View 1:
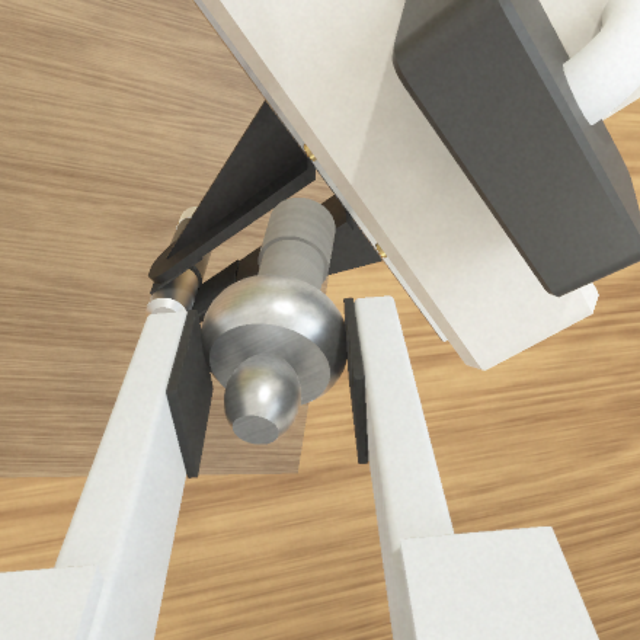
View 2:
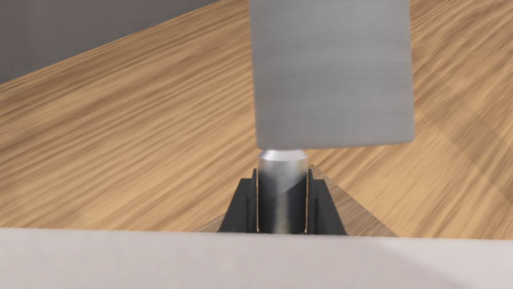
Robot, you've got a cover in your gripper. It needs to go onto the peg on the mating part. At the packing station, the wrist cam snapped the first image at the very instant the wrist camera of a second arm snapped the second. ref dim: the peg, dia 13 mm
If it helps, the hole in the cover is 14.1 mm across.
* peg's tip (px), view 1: (165, 319)
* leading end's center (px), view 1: (302, 226)
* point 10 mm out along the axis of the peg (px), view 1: (158, 338)
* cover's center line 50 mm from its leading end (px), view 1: (270, 365)
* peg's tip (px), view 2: (282, 147)
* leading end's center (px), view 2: (332, 145)
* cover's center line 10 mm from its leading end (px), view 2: (328, 55)
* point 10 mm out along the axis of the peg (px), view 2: (283, 109)
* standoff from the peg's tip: 11.5 mm
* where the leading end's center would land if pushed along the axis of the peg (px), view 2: (329, 241)
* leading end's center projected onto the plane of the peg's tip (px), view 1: (304, 206)
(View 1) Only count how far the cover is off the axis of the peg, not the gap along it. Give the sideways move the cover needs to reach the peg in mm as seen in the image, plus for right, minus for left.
-30.0 mm
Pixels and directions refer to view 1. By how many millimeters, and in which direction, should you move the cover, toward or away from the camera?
49.5 mm away from the camera
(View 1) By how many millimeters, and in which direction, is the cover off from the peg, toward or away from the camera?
49.5 mm toward the camera
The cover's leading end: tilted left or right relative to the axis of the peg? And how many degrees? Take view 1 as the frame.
right, 2°
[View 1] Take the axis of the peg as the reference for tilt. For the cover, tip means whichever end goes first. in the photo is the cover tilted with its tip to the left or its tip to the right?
right
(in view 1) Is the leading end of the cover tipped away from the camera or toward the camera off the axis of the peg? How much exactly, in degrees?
toward, 9°
